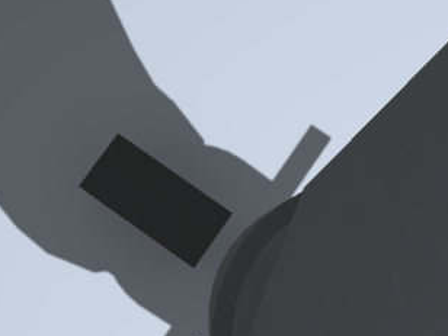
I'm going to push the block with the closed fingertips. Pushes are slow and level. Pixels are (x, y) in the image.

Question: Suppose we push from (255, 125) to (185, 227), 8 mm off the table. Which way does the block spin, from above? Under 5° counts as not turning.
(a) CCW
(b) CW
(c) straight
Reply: b
